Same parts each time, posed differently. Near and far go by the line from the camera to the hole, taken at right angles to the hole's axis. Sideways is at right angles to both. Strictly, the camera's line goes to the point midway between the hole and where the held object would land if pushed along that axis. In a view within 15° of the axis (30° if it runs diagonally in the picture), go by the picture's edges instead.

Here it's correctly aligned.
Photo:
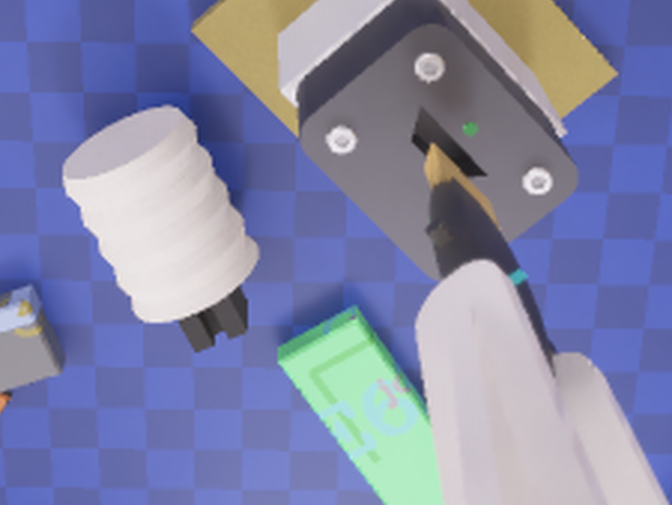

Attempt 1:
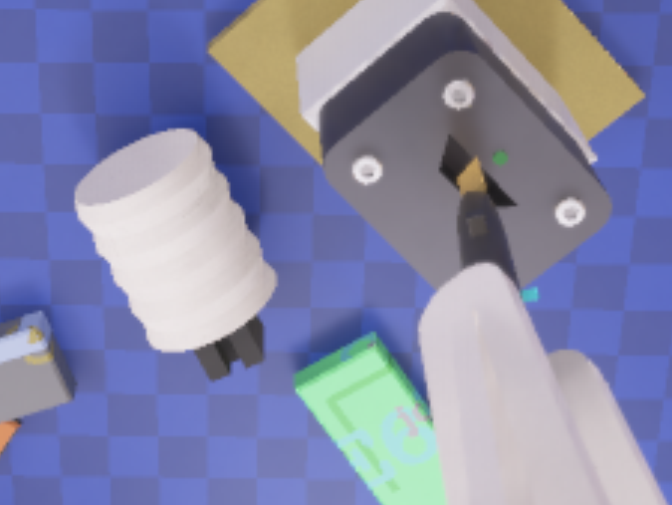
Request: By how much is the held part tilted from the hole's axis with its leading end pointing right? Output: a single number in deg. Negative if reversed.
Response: 3.3

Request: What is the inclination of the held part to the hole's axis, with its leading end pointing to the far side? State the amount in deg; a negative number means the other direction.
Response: 6.1

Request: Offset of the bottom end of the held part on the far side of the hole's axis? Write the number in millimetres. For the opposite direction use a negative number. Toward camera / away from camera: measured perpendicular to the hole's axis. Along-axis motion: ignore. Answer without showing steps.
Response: 2
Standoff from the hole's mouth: 2 mm

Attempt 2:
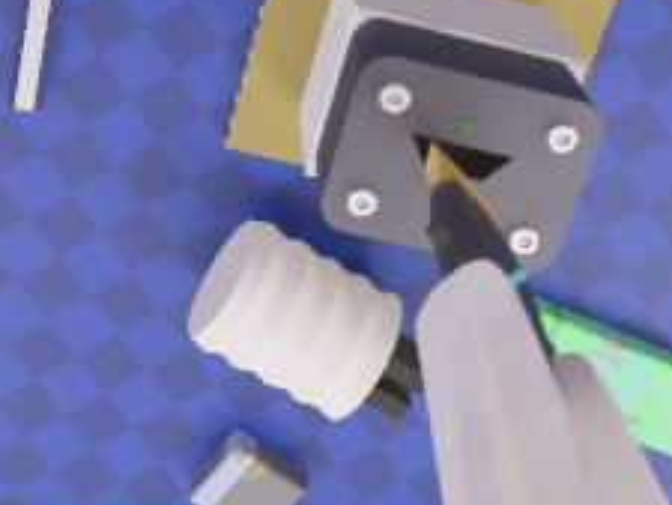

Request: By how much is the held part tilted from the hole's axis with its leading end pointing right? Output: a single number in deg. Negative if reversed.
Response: 0.1

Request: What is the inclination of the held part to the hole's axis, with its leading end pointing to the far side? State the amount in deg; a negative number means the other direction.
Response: 0.2

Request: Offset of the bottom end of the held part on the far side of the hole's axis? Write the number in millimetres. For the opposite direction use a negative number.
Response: 0

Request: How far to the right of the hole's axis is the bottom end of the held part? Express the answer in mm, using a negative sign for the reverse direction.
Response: -2
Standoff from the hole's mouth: 4 mm

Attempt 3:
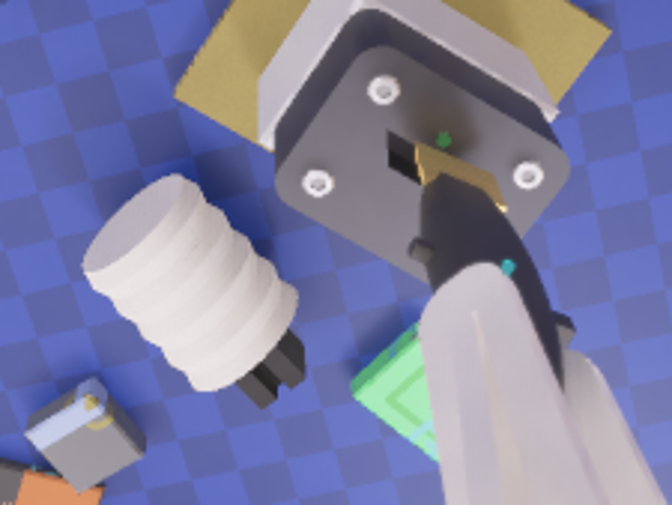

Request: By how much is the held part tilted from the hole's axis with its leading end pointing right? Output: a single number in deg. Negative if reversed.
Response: 0.1

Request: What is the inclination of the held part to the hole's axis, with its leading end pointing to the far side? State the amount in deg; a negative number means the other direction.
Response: -2.7

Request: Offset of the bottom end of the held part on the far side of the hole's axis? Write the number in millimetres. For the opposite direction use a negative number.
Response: -1

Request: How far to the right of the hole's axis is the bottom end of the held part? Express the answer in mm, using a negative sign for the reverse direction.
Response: 3
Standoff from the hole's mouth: 3 mm

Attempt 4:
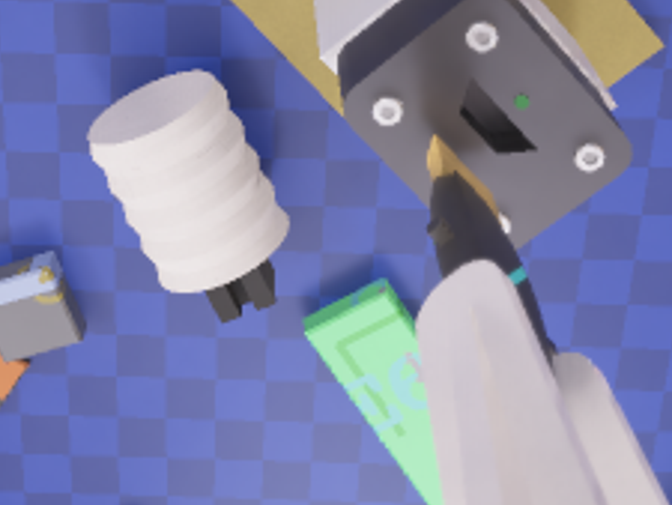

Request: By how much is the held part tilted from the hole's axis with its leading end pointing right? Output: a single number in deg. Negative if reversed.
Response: 0.0

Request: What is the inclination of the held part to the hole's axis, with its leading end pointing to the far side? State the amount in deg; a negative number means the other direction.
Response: 0.0

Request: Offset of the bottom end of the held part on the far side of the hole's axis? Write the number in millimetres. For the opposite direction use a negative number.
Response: 3

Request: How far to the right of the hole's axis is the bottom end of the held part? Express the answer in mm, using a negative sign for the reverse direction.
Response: -7
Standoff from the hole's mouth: 4 mm

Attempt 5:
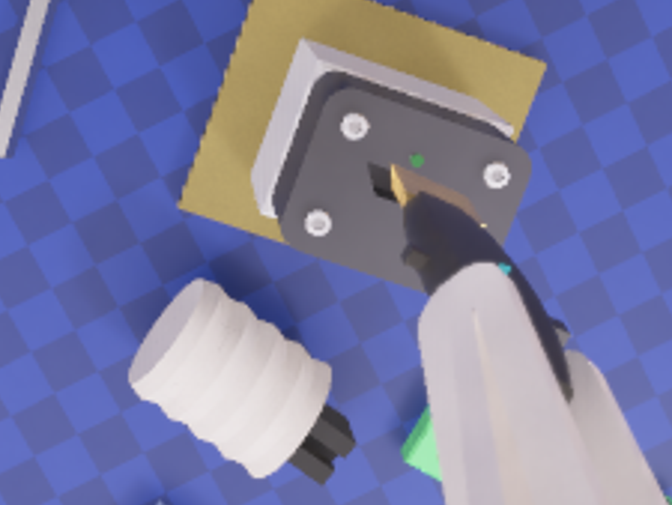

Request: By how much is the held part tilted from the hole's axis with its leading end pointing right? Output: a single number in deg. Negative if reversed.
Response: -1.8

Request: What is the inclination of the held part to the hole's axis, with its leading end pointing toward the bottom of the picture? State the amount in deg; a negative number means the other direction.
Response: -8.7

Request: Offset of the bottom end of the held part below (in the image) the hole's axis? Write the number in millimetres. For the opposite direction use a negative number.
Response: -7

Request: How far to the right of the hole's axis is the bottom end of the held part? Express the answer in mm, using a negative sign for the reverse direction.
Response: -2
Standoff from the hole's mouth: 24 mm

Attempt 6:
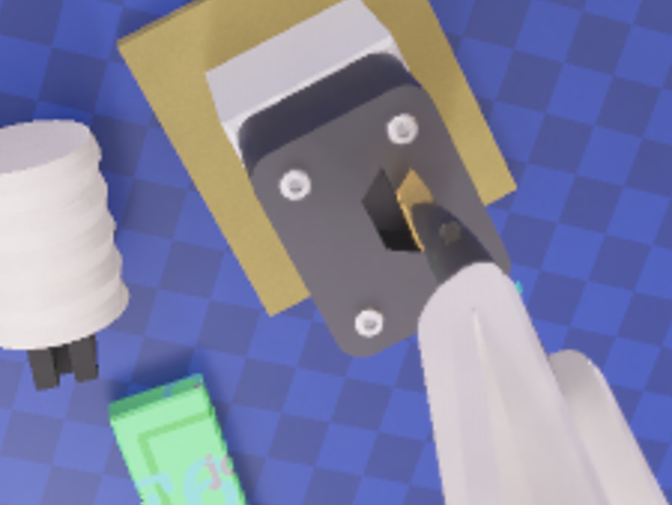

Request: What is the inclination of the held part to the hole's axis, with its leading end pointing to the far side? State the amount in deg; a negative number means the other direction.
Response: 3.3

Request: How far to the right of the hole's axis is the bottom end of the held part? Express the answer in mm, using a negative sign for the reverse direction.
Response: 4
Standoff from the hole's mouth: 1 mm

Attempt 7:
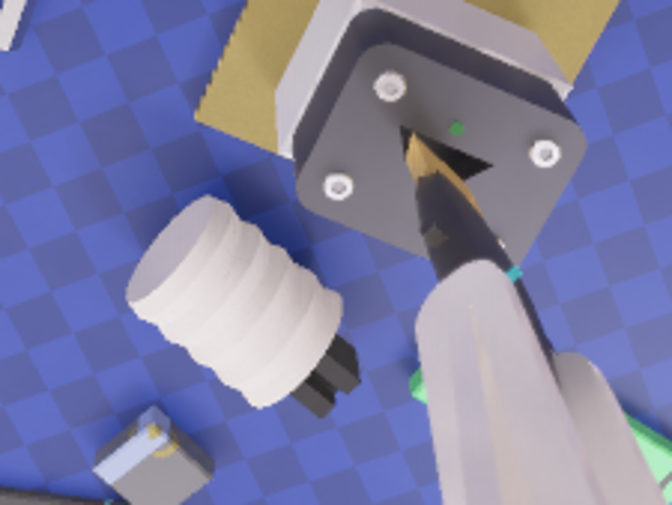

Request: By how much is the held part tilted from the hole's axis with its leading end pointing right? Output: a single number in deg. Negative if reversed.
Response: -2.4

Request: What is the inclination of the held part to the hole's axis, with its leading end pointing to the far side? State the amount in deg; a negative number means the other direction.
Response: -4.3

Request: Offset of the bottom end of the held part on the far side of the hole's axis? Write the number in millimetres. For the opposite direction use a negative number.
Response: -1

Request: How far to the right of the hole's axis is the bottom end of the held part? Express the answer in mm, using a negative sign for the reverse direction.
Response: -1
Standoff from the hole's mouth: 4 mm
